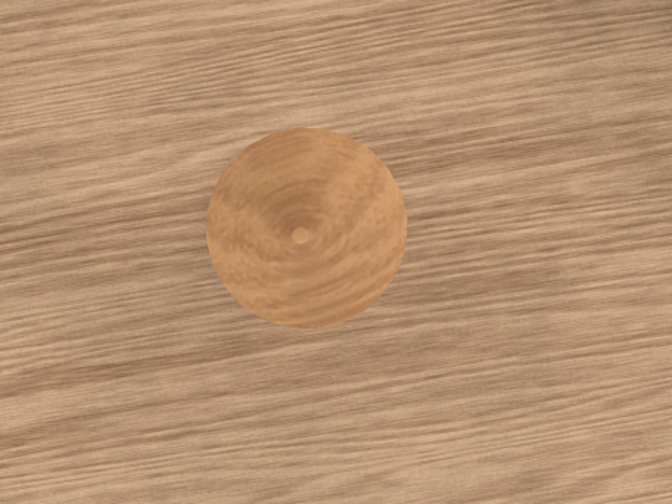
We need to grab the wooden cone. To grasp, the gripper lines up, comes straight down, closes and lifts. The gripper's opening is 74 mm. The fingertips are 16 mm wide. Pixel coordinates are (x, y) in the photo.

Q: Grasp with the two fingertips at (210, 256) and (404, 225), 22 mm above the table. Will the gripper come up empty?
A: Yes
